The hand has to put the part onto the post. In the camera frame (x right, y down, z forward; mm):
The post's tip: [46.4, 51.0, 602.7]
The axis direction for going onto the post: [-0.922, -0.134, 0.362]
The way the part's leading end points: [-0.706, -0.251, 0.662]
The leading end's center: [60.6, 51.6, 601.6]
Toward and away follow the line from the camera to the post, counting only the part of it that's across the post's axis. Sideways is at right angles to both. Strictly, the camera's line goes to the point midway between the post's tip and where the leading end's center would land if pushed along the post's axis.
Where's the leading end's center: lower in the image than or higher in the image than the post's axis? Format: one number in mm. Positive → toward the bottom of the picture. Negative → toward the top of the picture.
-1.8
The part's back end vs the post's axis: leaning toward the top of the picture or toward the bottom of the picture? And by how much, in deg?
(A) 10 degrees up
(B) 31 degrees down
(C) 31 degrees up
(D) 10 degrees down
D
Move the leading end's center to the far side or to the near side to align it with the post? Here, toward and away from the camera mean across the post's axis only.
Near side
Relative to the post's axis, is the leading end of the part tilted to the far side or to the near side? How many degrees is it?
20 degrees to the far side
